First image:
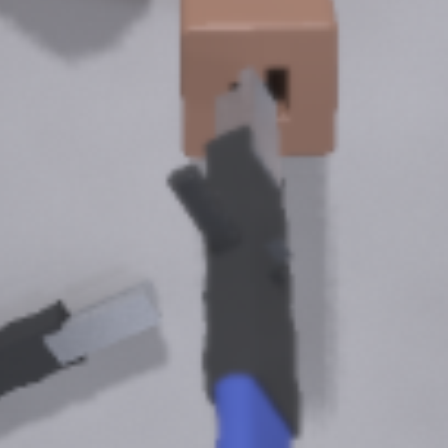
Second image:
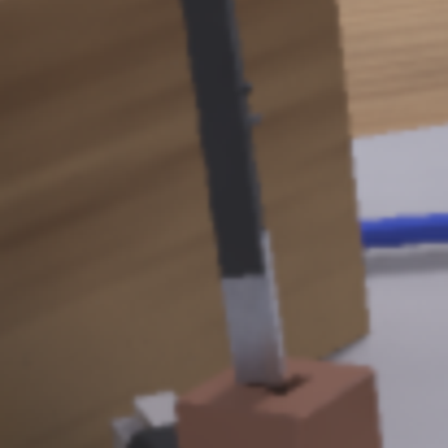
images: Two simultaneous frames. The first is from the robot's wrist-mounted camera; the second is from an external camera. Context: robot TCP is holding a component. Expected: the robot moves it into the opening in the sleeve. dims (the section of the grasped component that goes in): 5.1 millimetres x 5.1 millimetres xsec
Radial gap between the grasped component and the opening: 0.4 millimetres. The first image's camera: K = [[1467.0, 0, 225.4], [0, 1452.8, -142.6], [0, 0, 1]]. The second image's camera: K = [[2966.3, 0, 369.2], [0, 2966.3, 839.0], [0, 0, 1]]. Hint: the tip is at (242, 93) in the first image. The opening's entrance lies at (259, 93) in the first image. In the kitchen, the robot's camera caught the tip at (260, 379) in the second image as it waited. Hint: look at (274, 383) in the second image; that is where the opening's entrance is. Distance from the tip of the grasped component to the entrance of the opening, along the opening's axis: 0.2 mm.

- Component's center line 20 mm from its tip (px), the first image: (246, 211)
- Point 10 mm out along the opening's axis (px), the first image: (265, 148)
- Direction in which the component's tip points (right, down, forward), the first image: [-0.01, -0.39, 0.92]
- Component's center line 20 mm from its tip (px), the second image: (234, 193)
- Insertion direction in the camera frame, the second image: [0.10, 0.88, 0.46]
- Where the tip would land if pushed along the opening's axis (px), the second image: (261, 381)
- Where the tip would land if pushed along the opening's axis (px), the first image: (242, 92)
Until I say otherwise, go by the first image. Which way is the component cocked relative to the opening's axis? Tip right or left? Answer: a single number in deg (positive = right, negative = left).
1
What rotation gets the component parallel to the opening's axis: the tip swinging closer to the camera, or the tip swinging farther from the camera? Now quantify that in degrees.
0°
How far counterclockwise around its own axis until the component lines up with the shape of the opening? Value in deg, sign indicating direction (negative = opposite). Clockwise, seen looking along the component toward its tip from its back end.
-28
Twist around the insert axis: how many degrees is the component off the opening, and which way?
28°, counterclockwise
